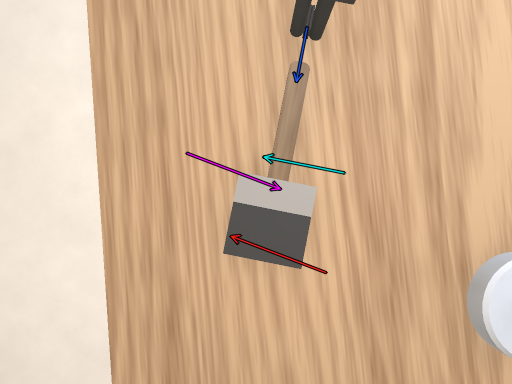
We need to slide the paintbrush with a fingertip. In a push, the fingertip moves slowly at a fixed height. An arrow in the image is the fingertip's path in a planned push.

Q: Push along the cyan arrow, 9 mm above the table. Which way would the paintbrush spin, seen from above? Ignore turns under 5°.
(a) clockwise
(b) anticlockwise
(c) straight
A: b
